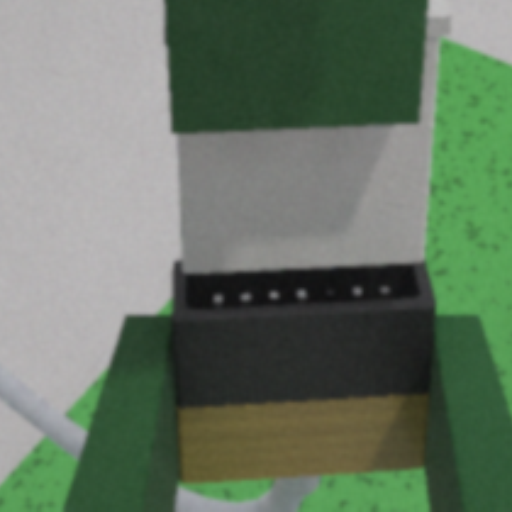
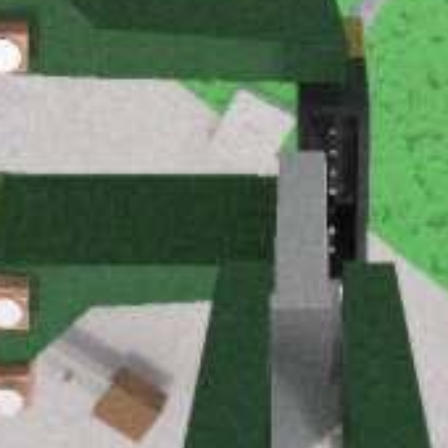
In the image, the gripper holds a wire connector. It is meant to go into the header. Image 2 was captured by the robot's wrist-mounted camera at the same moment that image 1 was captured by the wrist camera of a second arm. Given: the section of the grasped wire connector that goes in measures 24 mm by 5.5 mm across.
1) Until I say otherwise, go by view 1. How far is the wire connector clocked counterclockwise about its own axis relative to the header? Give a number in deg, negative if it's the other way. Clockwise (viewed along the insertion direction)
0.0

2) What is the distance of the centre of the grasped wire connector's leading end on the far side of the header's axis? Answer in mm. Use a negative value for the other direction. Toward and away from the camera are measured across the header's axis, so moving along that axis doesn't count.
-3.8

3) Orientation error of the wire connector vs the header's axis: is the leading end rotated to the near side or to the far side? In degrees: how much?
0.1° to the far side
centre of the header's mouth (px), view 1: (302, 283)
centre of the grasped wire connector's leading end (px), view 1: (302, 250)
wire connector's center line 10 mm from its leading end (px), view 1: (303, 170)
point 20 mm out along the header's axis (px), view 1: (303, 127)
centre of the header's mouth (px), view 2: (332, 198)
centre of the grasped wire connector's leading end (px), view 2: (302, 233)
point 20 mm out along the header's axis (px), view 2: (336, 303)
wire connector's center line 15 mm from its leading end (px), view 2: (302, 317)
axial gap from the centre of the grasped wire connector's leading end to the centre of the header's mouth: 7.7 mm
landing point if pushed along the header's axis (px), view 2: (303, 196)
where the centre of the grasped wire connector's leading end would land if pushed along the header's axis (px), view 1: (301, 309)

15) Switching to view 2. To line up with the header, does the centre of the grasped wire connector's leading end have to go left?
no

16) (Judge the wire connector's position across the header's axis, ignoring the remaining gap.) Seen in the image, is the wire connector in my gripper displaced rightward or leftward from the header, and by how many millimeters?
Leftward, 3.8 mm

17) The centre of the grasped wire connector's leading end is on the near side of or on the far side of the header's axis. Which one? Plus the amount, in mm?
0.4 mm to the near side

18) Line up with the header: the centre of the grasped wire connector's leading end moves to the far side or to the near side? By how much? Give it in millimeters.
0.4 mm to the far side
